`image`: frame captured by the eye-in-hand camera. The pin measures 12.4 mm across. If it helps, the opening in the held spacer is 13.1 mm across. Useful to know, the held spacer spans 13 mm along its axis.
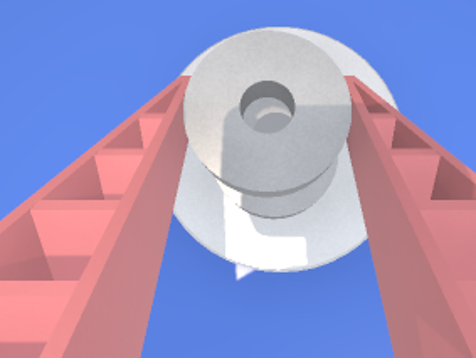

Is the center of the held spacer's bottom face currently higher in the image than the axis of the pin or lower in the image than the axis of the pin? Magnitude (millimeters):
3.3 mm higher
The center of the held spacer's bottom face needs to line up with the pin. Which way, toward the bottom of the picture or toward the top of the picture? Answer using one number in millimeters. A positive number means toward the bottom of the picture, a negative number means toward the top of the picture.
3.3
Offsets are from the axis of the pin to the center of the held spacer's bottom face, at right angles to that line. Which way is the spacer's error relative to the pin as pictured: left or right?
Left
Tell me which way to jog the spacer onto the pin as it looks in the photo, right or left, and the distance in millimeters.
Right, 2.2 millimeters
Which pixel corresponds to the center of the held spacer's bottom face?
(267, 120)
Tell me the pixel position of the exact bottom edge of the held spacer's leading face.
(267, 197)
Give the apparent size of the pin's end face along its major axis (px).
47
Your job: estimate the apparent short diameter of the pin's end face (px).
45
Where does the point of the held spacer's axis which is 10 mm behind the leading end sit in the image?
(267, 109)
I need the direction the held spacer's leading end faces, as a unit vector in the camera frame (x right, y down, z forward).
[0.00, 0.30, 0.95]
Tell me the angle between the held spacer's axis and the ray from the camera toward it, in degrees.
15
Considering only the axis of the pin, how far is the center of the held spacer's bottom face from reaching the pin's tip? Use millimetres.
Unclear from nearly end-on: about 0 to 6 mm. A look from the side would settle it.
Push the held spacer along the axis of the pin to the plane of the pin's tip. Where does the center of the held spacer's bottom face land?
(267, 122)
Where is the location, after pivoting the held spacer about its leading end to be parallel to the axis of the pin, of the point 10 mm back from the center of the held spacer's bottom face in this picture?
(267, 109)
